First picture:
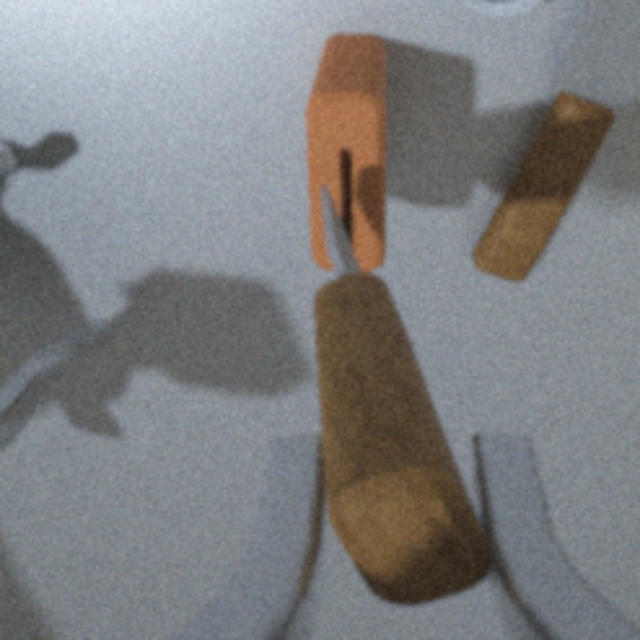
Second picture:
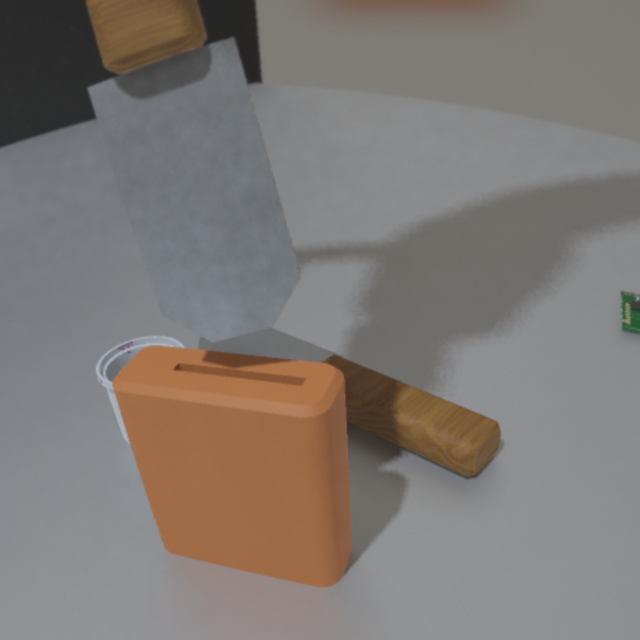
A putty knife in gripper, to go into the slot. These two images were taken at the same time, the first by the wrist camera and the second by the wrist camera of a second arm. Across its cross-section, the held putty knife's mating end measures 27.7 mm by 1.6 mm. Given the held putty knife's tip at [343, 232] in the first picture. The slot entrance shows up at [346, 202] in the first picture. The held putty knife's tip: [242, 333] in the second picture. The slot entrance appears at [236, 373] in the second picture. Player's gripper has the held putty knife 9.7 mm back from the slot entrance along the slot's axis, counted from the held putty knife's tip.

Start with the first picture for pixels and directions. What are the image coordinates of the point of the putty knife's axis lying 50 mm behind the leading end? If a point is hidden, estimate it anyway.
[359, 311]
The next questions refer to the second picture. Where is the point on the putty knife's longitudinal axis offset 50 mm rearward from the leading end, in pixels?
[164, 80]
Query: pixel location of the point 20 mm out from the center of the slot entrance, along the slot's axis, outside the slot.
[223, 284]
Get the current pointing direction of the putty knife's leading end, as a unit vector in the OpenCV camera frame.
[0.24, 0.87, 0.44]
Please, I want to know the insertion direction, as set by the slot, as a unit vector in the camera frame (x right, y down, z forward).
[0.05, 0.80, 0.60]
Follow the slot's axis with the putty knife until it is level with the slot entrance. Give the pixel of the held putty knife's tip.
[249, 375]
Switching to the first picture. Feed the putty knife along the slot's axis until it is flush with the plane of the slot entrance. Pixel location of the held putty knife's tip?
[346, 212]
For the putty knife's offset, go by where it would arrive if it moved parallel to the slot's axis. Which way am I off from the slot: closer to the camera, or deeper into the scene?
Deeper into the scene.
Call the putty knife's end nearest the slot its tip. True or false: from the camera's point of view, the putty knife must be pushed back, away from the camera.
False
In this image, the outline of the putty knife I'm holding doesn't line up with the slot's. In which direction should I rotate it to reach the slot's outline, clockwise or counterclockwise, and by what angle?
Clockwise, 19°.
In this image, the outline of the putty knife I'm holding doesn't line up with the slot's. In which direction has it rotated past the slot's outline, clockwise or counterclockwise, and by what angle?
Counterclockwise, 19°.
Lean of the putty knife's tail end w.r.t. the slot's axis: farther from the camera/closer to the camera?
closer
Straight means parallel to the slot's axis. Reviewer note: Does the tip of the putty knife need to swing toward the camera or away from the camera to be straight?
The tip needs to swing 14° toward the camera.
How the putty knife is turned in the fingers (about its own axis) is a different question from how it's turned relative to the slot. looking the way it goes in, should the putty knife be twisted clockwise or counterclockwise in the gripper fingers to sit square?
clockwise
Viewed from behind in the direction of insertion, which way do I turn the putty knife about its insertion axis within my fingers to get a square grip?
Clockwise
